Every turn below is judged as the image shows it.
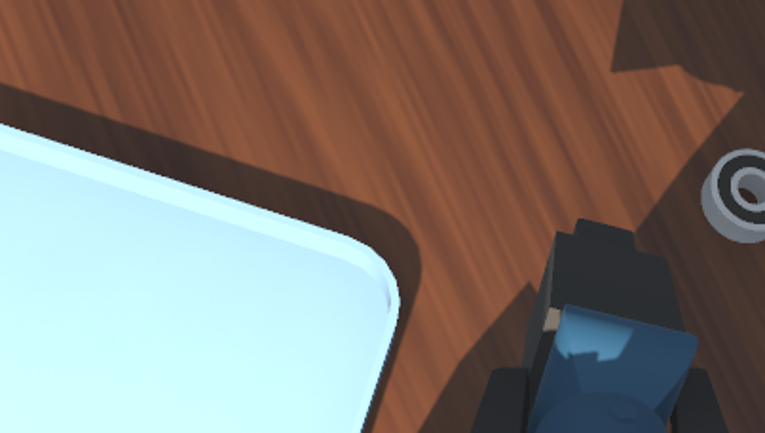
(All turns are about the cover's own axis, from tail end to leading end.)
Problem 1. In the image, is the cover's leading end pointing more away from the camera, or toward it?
Away
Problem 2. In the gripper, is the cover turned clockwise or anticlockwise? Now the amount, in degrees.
Clockwise, 16 degrees
